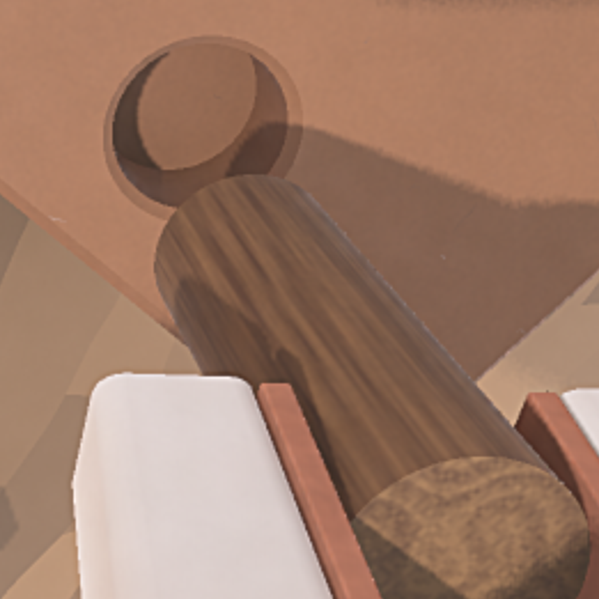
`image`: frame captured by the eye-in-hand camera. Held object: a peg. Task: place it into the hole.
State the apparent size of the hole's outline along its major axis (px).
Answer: 181 px
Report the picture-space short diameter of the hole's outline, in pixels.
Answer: 162 px
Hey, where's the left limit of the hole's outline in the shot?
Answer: [114, 133]
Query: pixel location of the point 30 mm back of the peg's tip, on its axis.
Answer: [395, 478]
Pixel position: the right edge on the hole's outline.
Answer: [291, 130]
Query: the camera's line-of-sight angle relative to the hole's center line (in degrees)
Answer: 26 degrees
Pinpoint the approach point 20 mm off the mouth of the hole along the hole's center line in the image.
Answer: [267, 218]
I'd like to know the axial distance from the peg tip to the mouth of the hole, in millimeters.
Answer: 22.4 mm
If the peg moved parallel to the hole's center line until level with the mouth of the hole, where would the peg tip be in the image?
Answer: [176, 155]
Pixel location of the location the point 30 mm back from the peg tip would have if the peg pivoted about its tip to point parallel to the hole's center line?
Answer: [387, 475]
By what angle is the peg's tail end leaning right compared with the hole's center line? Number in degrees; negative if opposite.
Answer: 1
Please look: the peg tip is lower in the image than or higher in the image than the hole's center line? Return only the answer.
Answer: Lower
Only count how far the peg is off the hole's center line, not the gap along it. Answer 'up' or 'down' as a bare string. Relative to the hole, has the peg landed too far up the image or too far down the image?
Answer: down
